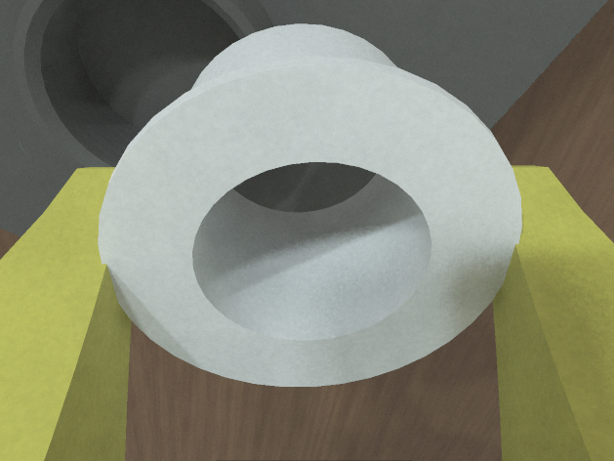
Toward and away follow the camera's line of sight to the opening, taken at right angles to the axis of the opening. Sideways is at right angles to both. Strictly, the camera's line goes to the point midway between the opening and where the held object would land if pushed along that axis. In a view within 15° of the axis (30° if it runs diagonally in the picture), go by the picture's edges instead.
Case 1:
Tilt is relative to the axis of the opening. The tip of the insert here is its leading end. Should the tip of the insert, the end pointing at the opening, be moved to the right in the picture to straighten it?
Yes

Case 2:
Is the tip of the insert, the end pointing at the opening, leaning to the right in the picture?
No

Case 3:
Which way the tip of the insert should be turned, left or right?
It should be turned to the right.

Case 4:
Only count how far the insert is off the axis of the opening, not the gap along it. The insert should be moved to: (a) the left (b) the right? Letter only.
a

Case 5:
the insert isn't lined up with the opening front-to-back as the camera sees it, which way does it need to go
back, away from the camera

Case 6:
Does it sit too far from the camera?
No.
